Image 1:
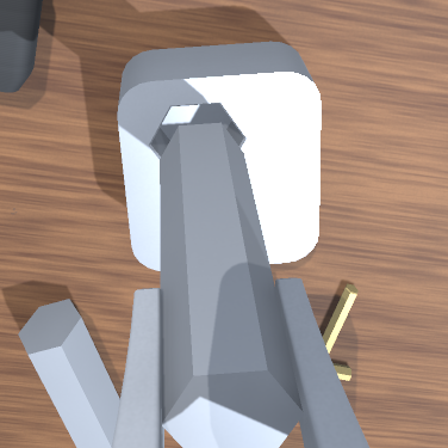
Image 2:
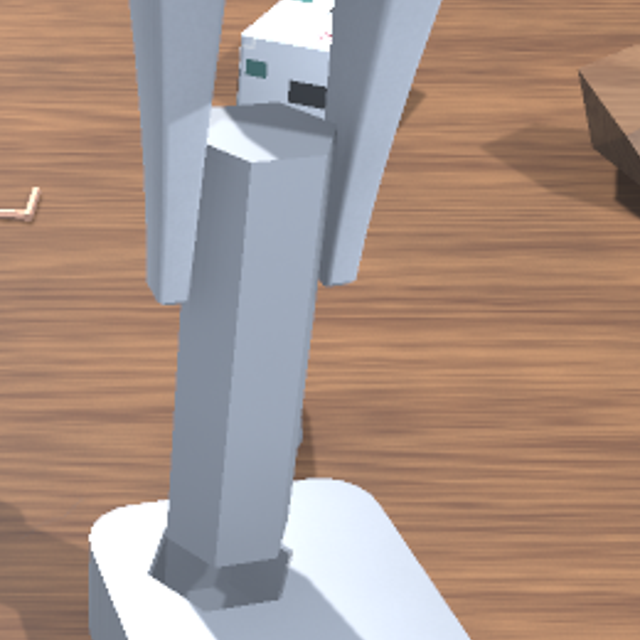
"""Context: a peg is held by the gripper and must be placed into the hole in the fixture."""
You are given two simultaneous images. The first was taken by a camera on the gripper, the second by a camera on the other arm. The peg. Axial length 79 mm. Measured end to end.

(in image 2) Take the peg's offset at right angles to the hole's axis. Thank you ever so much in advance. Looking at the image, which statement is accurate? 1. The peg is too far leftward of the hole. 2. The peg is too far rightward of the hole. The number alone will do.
2
